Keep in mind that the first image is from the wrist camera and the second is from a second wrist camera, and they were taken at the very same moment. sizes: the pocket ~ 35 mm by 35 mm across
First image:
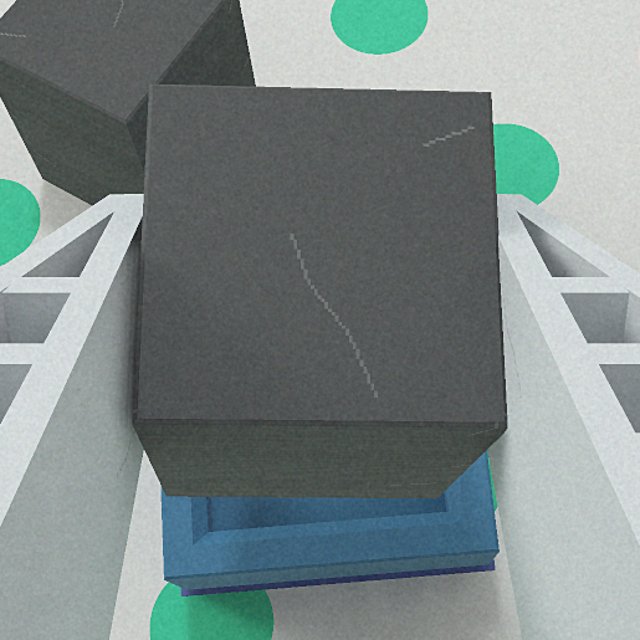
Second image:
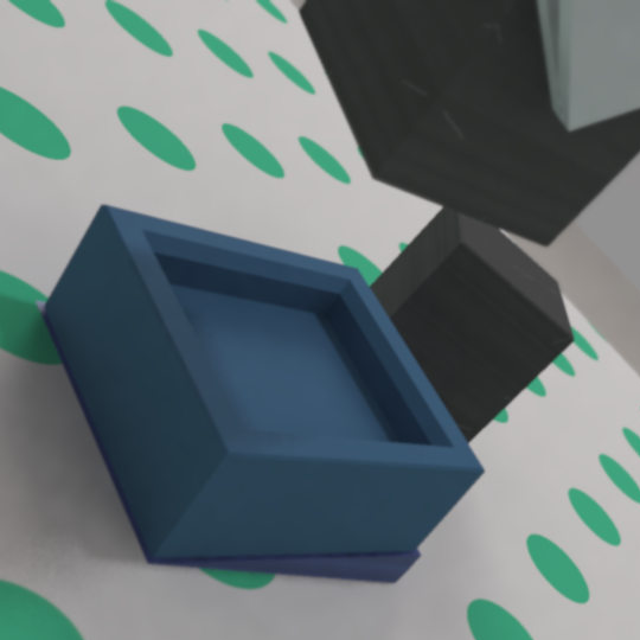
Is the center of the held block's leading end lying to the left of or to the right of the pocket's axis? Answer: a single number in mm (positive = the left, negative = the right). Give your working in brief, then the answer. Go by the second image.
Leading end at (425, 135), pocket at (304, 343)
Gap along the axis ≈ 37.7 mm
Pushed straight in, it lands at (280, 339)
Its miss has a component of 21.6 px to the left
Scale that way ≈ 6.99 px/mm
Offset = 21.6 / 6.99 = 3.1 mm
Answer: 3.1
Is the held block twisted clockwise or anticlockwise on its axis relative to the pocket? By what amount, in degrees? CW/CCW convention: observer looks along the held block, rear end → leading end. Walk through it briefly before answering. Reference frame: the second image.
Across its leading end, its midline runs from (334, 93) to (502, 170)
Matched to the pocket, that would run from (337, 100) to (499, 165)
So it's rolled about 4° clockwise
Answer: Clockwise, 4 deg
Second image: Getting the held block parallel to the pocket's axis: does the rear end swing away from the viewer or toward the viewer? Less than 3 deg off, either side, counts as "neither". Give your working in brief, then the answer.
Leading end at (425, 135)
20 mm back along its center line: (523, 17)
If it were straight, that would be at (516, 6)
The difference has a component of 2.3 px toward the viewer
At about 1.35 px/mm, that's 2.3 / 1.35 = 1.7 mm
Its rear end leans asin(1.7 / 20) = 5° that way, so its leading end points away from the viewer
Answer: Away
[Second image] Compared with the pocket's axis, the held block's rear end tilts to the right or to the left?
Right
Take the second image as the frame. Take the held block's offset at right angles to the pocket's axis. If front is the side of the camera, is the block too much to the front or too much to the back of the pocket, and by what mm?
Too much to the front, 3.3 mm.
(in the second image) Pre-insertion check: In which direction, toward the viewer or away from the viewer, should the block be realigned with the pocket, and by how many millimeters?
Away from the viewer, 3.3 mm
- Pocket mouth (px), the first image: (317, 400)
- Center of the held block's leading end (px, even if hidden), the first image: (302, 366)
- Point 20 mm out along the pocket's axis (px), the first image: (308, 367)
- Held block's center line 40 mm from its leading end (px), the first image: (321, 249)
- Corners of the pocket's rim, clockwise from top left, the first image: (195, 299), (423, 278), (449, 509), (206, 530)
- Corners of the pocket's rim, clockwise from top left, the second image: (159, 241), (345, 285), (439, 437), (251, 419)
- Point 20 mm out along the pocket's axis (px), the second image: (377, 243)
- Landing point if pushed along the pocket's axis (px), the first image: (321, 430)
